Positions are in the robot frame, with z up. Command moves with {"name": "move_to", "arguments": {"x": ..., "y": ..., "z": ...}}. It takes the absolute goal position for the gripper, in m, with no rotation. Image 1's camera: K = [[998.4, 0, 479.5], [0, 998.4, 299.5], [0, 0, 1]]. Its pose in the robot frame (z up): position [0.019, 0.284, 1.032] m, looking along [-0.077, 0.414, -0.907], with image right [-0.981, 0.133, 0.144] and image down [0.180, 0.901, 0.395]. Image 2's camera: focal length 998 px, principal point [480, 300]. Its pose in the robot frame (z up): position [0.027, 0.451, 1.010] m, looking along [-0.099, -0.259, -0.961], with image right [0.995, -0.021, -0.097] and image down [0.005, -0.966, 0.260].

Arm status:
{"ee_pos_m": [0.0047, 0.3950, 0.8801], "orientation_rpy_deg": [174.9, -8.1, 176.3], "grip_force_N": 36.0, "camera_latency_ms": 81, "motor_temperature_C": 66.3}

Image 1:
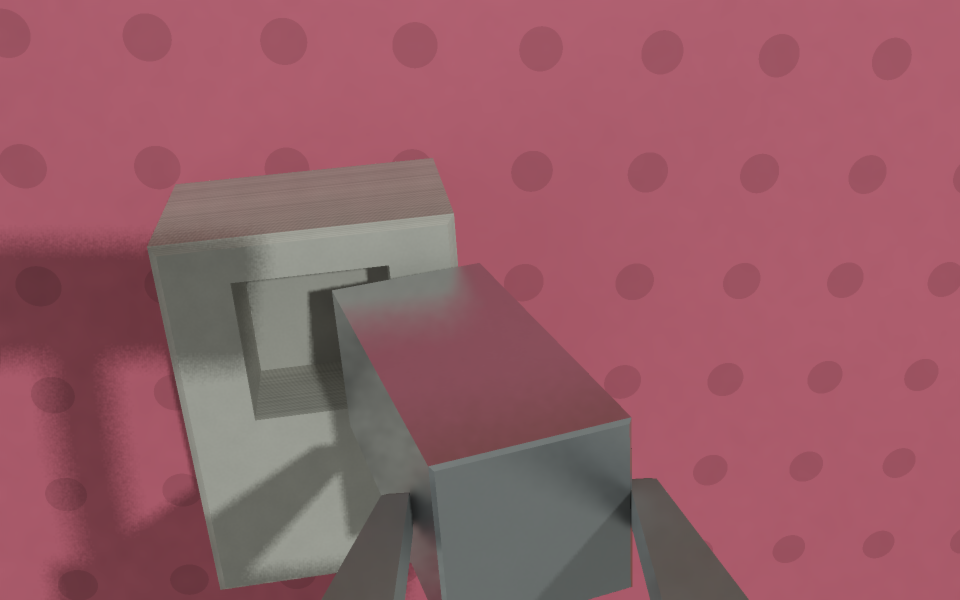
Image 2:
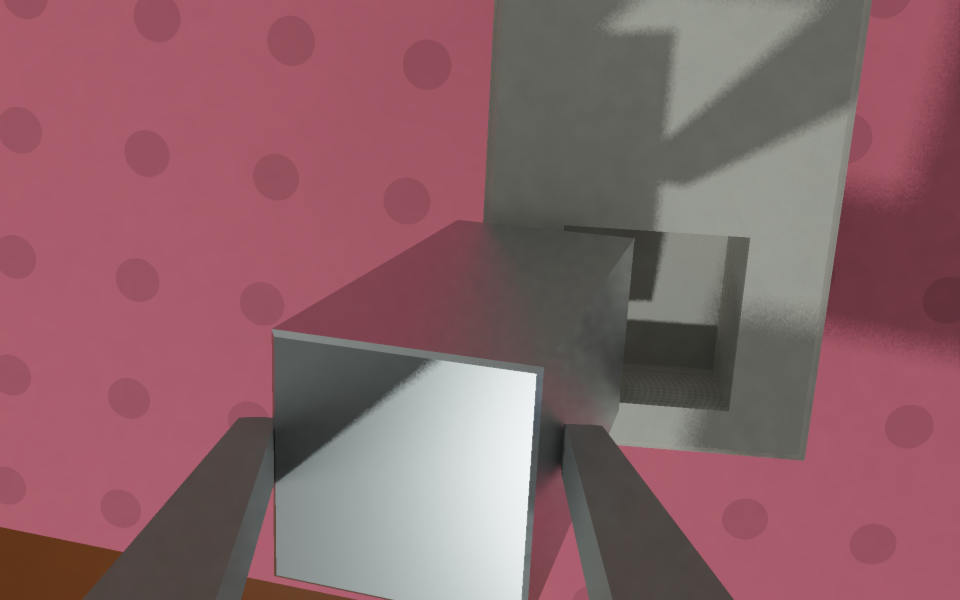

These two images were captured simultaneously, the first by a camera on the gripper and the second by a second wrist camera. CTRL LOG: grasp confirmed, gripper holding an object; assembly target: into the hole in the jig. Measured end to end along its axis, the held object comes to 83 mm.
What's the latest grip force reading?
36.0 N
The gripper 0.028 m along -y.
{"name": "move_to", "arguments": {"x": 0.0047, "y": 0.3670, "z": 0.8801}}
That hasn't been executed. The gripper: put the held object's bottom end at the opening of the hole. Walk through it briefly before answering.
Now at [0.0047, 0.3950, 0.8801]
Move by [0.0227, -0.0023, -0.0044]
x: 0.0047 + 0.0227 = 0.0274
y: 0.3950 - 0.0023 = 0.3927
z: 0.8801 - 0.0044 = 0.8757
=> {"name": "move_to", "arguments": {"x": 0.0274, "y": 0.3927, "z": 0.8757}}
